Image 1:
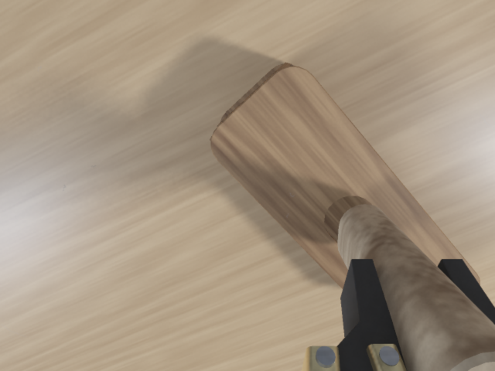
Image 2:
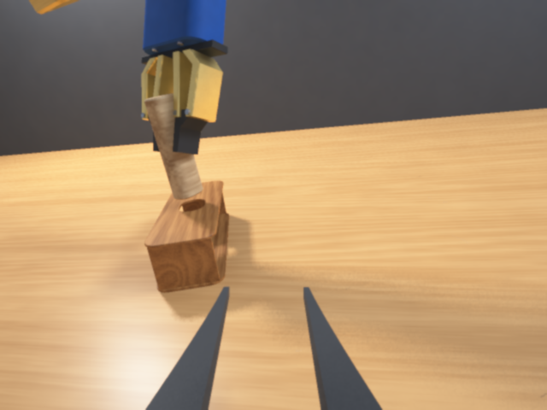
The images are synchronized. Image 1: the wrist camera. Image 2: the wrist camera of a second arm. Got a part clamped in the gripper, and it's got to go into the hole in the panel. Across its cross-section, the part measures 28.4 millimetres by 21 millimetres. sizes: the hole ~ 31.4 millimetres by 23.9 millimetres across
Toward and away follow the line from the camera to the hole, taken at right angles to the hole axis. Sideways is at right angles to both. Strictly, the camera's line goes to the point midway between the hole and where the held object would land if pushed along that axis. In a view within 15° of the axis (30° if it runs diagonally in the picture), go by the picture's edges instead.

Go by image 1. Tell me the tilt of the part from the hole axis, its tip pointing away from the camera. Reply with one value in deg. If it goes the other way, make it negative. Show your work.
Tip at (361, 234)
50 mm back along its center line: (410, 303)
If it were straight, that would be at (405, 310)
The difference has a component of 4.9 px nearer to the camera
At about 2.73 px/mm, that's 4.9 / 2.73 = 1.8 mm
Its rear end leans asin(1.8 / 50) = 2° that way, so its tip points further from the camera
Answer: 2
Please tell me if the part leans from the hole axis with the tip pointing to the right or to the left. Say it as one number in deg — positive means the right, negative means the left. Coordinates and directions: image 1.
-3
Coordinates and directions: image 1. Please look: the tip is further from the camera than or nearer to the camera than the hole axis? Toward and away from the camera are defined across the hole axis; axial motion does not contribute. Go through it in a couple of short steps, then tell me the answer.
Image 1: tip at (361, 234), hole at (355, 225)
Image 2: tip at (188, 194), hole at (192, 205)
Let g be the gap along the axis, d the offset away from image 1's camera, and s the offset to the right in image 1
s ≈ 0.6 mm
In image 1 it looks 4.5 mm out along the axis: 0.49 g + 0.87 d = 4.5
In image 2 it looks 10.4 mm out along the axis: 0.95 g + 0.3 d + 0.12 s = 10.4
Solving: g = 11.2 mm, d = -1.2 mm
Answer: Nearer
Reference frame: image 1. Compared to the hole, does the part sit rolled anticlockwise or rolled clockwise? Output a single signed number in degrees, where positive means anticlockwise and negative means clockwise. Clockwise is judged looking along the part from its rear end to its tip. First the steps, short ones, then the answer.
Across its tip, its midline runs from (340, 234) to (383, 234)
Matched to the hole, that would run from (344, 247) to (378, 220)
So it's rolled about 42° clockwise
Answer: -42
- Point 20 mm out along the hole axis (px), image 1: (367, 246)
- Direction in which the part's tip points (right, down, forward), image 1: [0.00, -0.27, 0.96]
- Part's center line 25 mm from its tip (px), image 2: (181, 168)
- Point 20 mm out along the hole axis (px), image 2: (188, 184)
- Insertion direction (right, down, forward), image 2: [0.12, 0.93, 0.35]
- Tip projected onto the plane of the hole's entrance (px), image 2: (191, 205)
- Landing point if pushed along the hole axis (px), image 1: (355, 222)
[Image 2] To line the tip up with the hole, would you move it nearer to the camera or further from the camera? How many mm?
1.0 mm further
